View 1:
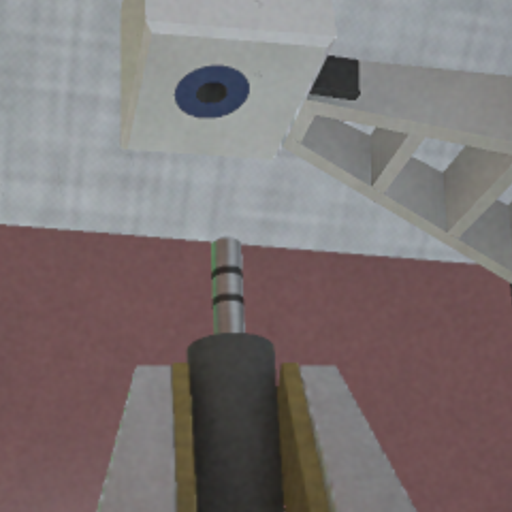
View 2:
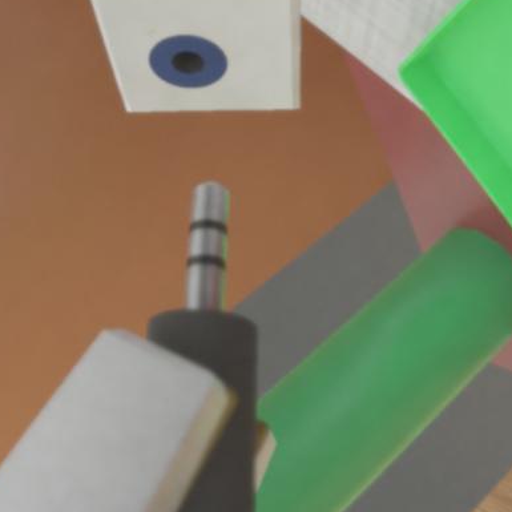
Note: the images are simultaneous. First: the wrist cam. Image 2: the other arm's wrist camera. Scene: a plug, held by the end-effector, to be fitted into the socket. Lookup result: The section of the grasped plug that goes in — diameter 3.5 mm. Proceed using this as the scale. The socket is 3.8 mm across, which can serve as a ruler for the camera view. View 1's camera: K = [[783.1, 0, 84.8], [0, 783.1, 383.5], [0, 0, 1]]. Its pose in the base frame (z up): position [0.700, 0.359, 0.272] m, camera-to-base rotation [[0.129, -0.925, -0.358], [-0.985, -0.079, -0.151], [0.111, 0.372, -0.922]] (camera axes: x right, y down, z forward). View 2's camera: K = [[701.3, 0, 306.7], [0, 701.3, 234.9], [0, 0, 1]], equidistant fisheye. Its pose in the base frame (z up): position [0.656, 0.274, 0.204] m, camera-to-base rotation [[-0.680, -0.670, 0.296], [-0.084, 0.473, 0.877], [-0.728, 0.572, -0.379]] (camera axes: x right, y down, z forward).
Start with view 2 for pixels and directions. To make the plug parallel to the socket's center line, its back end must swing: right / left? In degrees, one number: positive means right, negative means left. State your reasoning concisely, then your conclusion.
Leading end at (211, 189)
20 mm back along its center line: (199, 396)
If it were straight, that would be at (197, 395)
The difference has a component of 2.4 px right
At about 12.06 px/mm, that's 2.4 / 12.06 = 0.2 mm
Its back end leans asin(0.2 / 20) = 1° that way, so its leading end points left
Final answer: -1
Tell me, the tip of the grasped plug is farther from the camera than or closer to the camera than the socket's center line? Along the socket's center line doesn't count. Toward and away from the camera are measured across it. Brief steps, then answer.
View 2: leading end at (211, 189), socket at (188, 62)
View 1: leading end at (225, 241), socket at (211, 92)
Let g be the gap along the axis, d the offset away from view 2's camera, and s the offset to the right in view 2
s ≈ 3.8 mm
In view 2 it looks 11.5 mm out along the axis: 0.74 g + 0.67 d - 0.02 s = 11.5
In view 1 it looks 16.6 mm out along the axis: 0.75 g - 0.3 d + 0.59 s = 16.6
Solving: g = 18.1 mm, d = -2.7 mm
Final answer: Closer
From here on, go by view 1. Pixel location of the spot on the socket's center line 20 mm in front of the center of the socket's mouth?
(219, 235)
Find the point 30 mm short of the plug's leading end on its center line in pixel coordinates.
(235, 492)
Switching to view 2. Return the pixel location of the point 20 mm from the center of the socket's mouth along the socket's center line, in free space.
(168, 217)
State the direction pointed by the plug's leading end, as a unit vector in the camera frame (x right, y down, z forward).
[-0.01, -0.89, 0.46]
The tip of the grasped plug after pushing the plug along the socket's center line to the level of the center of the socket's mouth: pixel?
(224, 49)
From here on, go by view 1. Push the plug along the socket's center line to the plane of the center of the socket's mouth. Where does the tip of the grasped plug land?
(218, 118)
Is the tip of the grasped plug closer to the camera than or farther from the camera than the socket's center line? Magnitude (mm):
Farther, 4.6 mm
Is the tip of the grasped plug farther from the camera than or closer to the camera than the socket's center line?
Farther
